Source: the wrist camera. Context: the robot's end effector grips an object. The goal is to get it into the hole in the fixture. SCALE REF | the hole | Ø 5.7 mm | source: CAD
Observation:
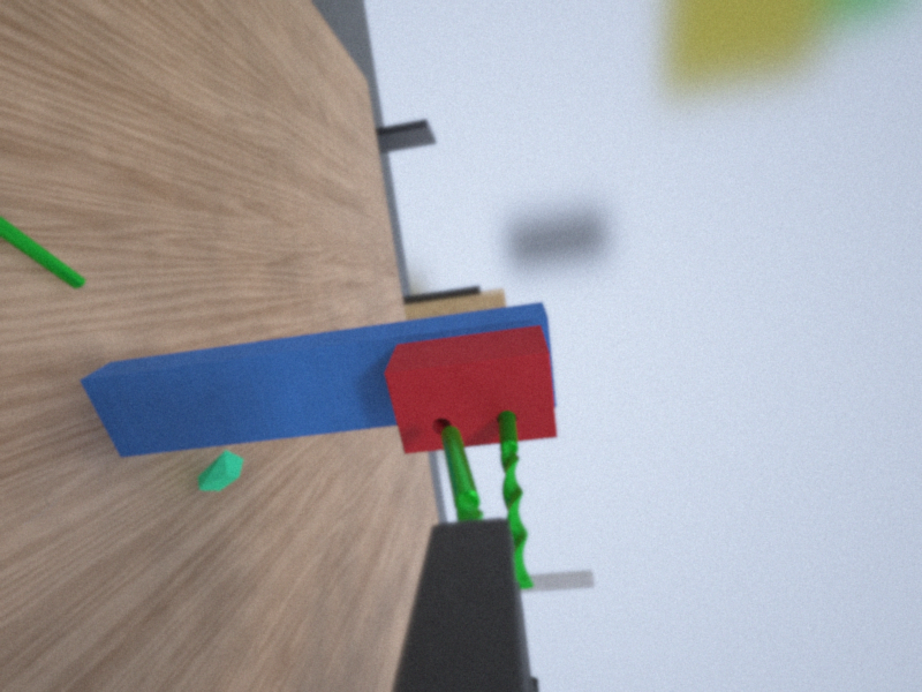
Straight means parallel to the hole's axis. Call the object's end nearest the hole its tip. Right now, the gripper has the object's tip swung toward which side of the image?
Left

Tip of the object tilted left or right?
Left

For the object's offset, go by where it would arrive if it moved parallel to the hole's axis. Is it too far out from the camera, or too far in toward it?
Too far in toward the camera, 9.0 mm.

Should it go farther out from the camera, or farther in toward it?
Farther out from the camera, 9.0 mm.

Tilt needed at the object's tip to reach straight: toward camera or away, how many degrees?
Toward, 13°

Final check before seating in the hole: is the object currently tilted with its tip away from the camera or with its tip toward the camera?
It is tilted with its tip 13° away from the camera.

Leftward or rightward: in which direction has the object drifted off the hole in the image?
Rightward
